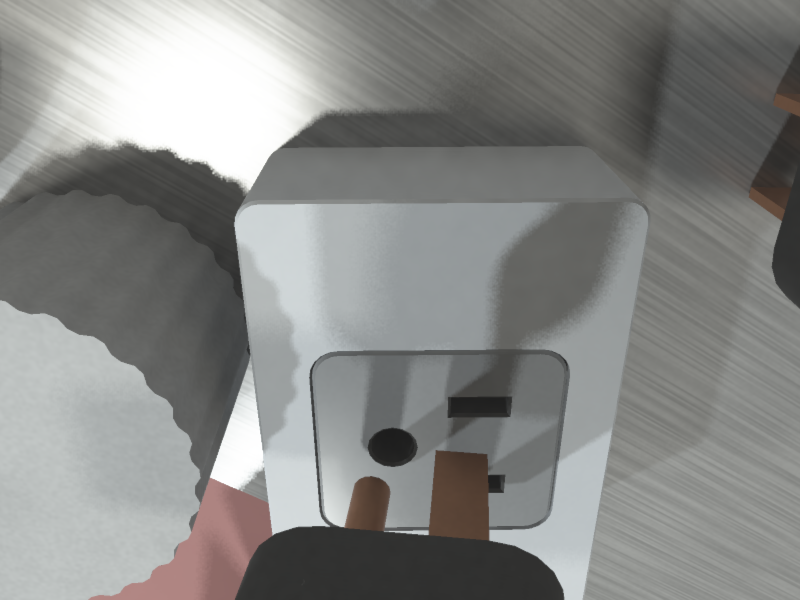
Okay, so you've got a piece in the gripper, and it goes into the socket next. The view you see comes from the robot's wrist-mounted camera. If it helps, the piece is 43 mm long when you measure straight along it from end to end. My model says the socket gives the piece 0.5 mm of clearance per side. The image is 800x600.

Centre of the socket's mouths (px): (437, 447)
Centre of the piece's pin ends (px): (418, 492)
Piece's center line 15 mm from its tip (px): (407, 587)
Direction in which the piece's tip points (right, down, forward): [0.10, -0.43, 0.90]
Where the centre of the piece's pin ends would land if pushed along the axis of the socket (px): (417, 469)
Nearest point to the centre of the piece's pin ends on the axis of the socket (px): (439, 469)

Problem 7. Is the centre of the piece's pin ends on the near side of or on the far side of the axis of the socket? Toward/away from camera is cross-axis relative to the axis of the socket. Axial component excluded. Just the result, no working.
Far side

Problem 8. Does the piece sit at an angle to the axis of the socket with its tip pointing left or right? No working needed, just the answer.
Right

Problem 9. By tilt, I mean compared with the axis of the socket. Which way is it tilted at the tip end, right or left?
right

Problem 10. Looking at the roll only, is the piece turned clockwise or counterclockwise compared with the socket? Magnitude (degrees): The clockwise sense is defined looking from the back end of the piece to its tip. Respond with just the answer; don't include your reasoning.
Clockwise, 1°

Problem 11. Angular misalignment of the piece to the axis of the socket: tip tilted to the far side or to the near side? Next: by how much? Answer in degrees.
Far side, 2°

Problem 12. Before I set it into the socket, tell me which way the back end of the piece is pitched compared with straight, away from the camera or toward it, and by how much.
Toward the camera by 2°
